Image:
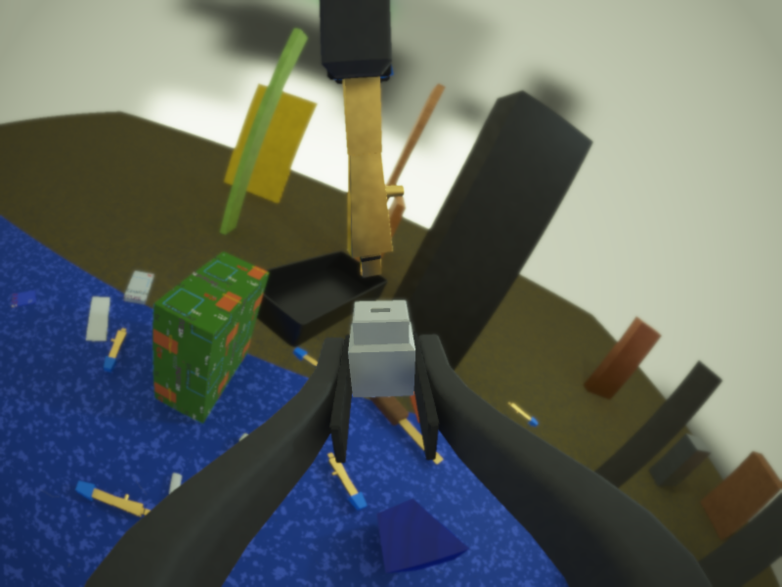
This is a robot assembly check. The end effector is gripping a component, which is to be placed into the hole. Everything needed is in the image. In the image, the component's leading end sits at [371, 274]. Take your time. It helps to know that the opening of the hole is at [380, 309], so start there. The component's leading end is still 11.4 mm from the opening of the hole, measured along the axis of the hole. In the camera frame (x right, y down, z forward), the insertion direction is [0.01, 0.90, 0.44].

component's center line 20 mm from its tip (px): [366, 183]
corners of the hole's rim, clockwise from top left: [370, 308], [390, 307], [390, 311], [370, 312]
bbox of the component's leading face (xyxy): [361, 271, 382, 277]
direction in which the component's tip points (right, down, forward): [0.03, 0.85, 0.52]
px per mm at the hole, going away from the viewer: 2.0
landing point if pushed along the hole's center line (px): [373, 319]
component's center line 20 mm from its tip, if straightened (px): [368, 182]
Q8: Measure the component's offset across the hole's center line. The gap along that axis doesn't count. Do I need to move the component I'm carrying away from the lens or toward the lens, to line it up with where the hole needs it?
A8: I need to move it away from the lens.
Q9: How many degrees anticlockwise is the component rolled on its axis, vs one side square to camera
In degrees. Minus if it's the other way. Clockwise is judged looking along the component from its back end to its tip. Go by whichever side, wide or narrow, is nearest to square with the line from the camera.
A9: 14
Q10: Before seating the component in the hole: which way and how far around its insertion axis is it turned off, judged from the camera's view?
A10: counterclockwise 16°
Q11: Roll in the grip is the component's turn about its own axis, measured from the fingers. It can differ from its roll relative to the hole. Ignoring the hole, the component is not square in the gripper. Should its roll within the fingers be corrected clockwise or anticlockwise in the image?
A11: Clockwise
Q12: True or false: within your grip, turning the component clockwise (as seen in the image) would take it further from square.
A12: False
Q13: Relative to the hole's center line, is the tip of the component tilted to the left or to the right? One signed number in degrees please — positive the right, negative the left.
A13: 1
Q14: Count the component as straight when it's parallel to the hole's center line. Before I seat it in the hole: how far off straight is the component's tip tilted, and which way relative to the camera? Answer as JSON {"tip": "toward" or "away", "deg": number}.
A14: {"tip": "away", "deg": 5}
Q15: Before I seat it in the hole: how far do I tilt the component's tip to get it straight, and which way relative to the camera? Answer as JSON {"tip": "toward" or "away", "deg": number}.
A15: {"tip": "toward", "deg": 5}
